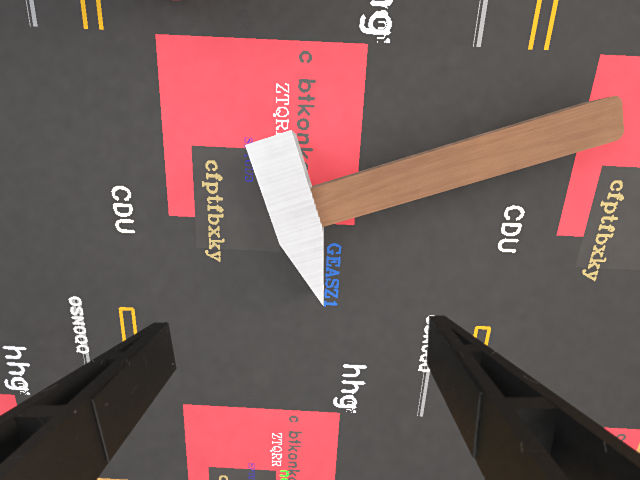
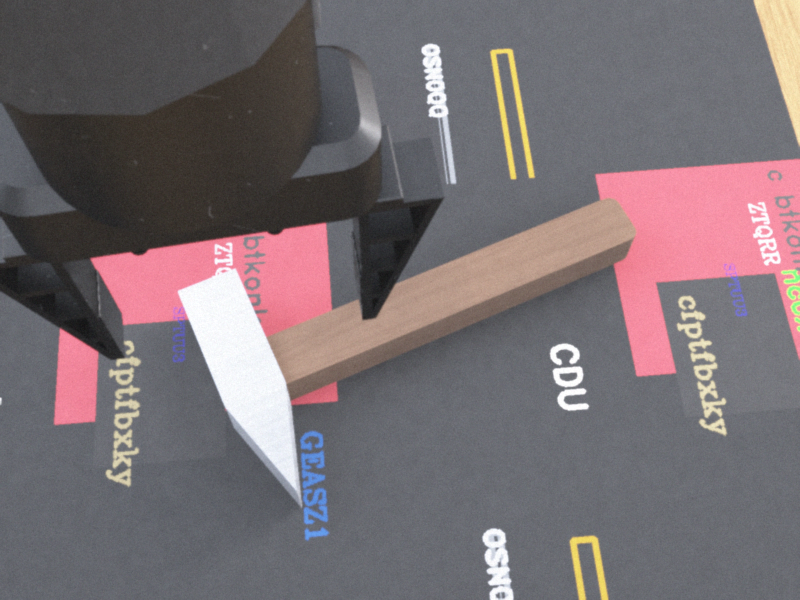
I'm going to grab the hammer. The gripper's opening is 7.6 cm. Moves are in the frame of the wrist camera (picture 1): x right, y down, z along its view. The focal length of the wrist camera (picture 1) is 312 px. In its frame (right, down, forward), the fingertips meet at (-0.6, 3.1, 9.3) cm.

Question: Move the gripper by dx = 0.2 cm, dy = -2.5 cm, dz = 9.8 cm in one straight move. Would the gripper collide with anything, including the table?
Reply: No
